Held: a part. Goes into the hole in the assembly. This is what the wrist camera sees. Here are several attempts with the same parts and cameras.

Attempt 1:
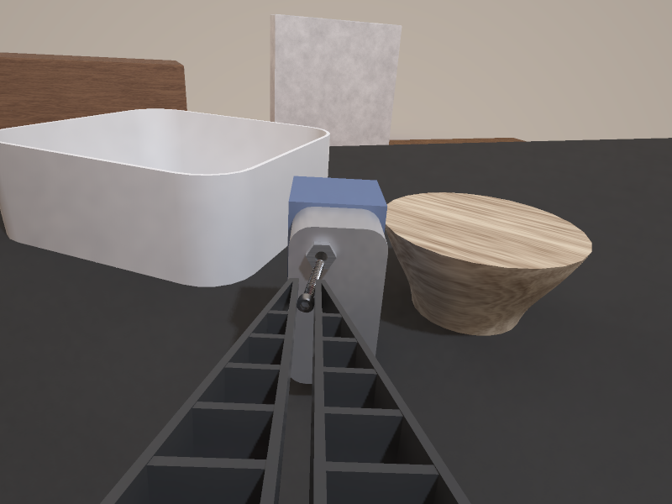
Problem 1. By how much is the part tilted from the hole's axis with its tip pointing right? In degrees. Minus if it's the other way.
9.5
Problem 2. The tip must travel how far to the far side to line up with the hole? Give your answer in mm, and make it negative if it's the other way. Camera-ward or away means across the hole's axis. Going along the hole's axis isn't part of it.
3.4
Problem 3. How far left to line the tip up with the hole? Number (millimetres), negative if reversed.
-0.3
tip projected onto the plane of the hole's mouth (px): [320, 247]
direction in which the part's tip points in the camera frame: [0.14, -0.44, 0.89]

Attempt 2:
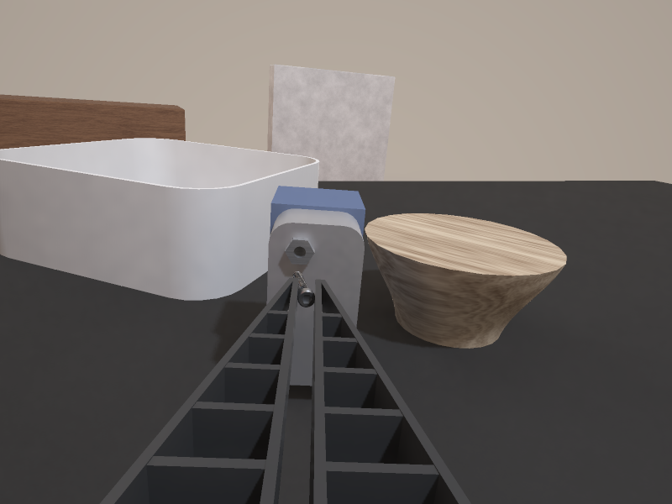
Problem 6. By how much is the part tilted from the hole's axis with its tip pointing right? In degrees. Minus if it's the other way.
-7.6
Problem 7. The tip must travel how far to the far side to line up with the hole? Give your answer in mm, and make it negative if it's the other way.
-1.2
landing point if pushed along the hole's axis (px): [299, 255]
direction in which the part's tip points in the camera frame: [-0.19, -0.21, 0.96]

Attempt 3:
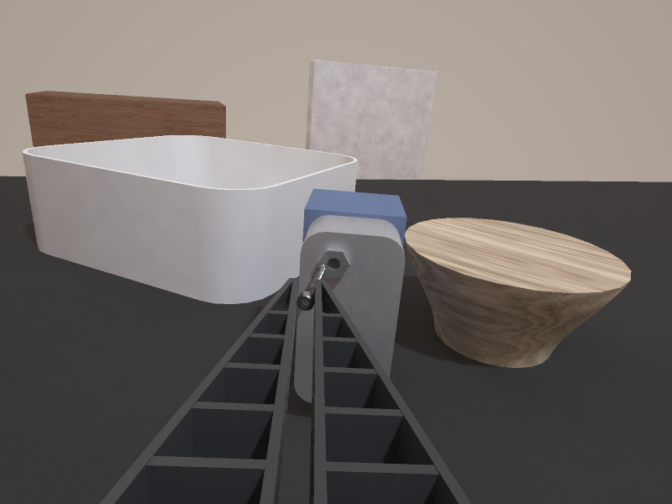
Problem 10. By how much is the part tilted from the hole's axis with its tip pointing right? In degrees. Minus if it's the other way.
6.0
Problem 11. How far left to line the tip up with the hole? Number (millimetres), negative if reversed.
-3.5
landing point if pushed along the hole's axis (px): [322, 263]
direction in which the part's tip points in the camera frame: [0.15, -0.35, 0.92]

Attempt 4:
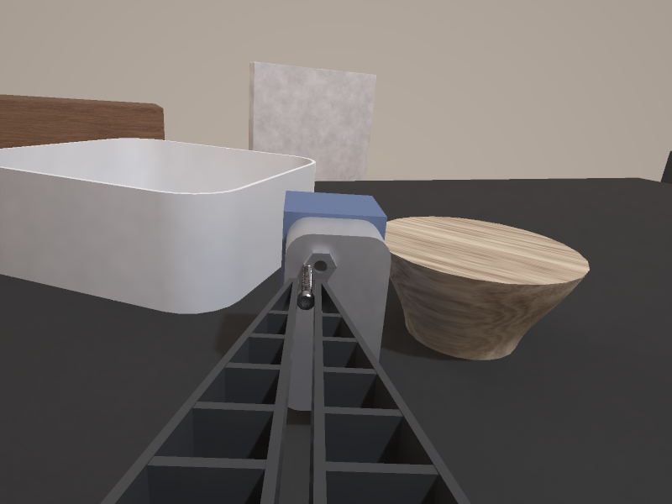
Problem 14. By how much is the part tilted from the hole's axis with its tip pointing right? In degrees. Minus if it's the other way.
2.5
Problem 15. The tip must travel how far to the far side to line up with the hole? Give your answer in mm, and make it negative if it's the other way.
-0.1
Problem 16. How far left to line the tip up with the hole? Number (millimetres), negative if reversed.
-4.0
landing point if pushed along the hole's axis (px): [307, 268]
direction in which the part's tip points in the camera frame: [-0.04, -0.33, 0.94]

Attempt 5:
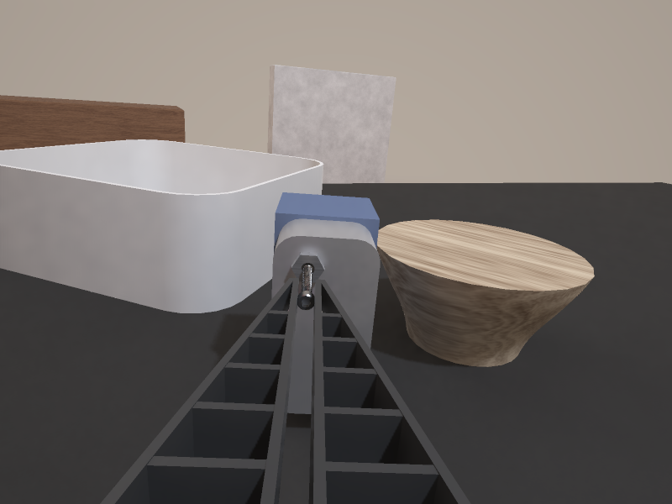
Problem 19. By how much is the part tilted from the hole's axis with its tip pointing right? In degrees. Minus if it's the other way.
0.0
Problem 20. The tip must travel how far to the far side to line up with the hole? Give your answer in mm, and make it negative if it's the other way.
0.0
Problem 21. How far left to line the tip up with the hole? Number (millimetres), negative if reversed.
0.0
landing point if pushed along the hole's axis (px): [307, 269]
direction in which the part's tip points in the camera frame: [-0.04, -0.33, 0.94]

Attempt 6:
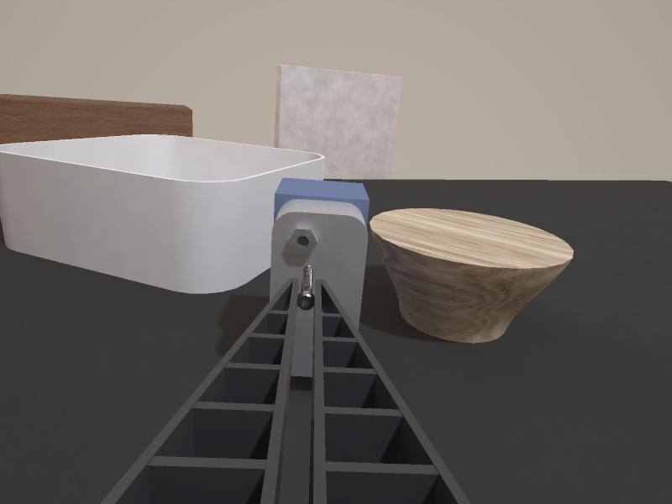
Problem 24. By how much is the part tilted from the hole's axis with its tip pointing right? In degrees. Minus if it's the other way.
-0.9
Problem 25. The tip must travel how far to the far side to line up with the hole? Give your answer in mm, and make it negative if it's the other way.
-2.6
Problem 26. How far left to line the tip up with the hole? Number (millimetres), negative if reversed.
2.7
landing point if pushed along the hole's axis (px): [309, 249]
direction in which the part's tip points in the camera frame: [-0.04, -0.33, 0.94]

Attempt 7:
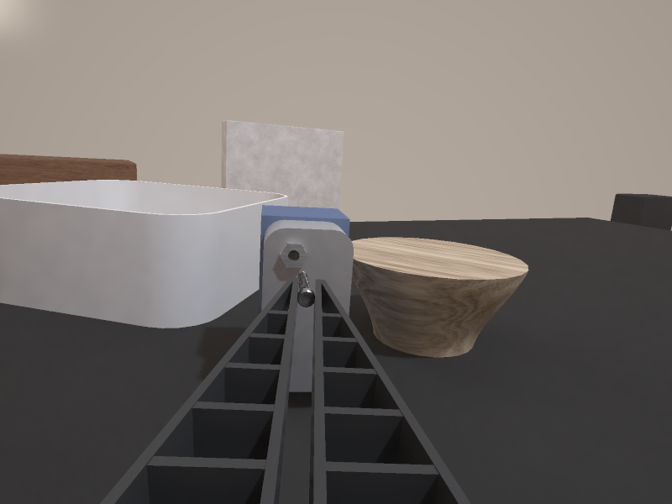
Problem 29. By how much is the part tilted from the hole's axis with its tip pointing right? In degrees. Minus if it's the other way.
1.8
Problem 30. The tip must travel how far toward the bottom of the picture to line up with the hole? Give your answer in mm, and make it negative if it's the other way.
-0.2
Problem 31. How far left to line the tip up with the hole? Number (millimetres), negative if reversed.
1.2
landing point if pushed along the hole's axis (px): [297, 256]
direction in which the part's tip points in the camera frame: [-0.11, -0.20, 0.97]

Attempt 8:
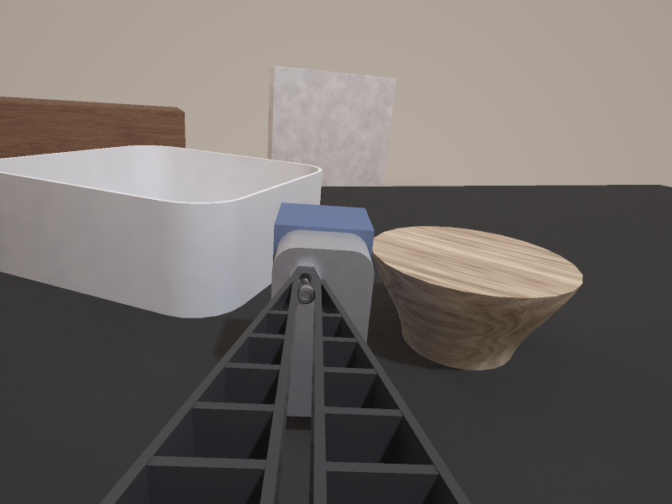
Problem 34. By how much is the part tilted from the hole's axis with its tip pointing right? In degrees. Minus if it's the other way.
-1.5
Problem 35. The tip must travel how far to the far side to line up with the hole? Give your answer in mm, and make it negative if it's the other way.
1.4
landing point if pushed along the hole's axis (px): [305, 275]
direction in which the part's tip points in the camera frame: [-0.09, -0.07, 0.99]
